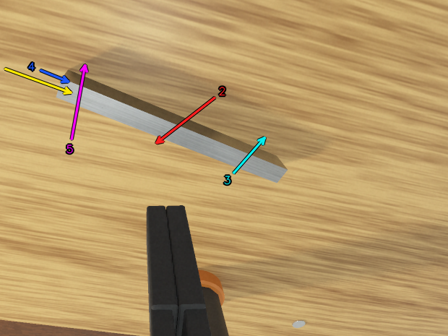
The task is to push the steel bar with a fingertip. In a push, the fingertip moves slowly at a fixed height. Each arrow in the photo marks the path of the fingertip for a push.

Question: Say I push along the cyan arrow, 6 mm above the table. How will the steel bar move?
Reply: It slides, and turns counterclockwise by about 15° (seen from above).
